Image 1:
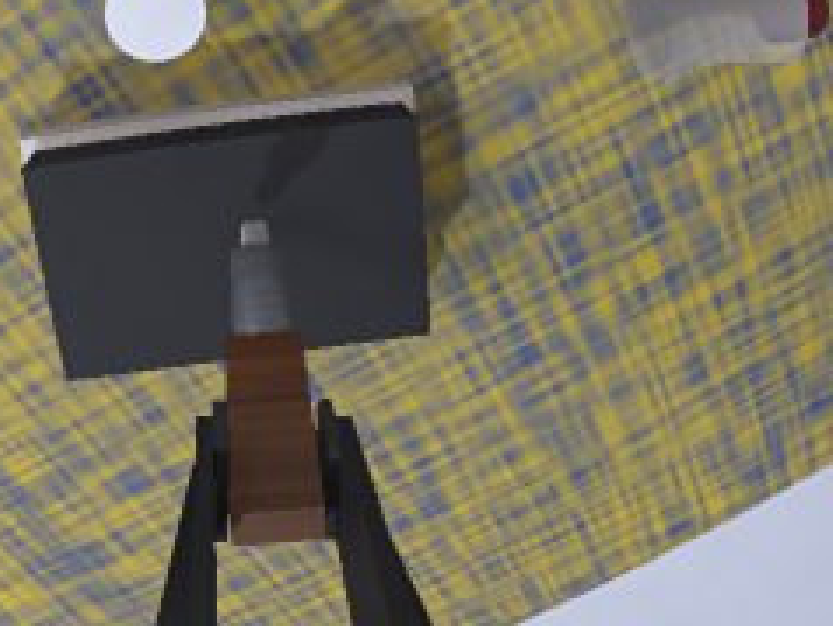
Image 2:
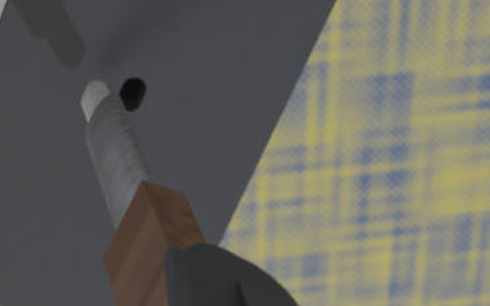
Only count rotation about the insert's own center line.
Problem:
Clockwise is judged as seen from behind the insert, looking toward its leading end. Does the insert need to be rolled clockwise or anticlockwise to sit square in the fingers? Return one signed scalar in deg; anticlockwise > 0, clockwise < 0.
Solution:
-6

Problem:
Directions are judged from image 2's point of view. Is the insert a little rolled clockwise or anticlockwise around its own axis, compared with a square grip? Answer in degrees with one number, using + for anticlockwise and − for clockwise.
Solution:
6

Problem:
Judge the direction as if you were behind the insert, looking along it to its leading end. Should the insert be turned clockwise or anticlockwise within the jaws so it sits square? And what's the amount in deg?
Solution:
6° clockwise

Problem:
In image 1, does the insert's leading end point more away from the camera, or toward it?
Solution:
Away
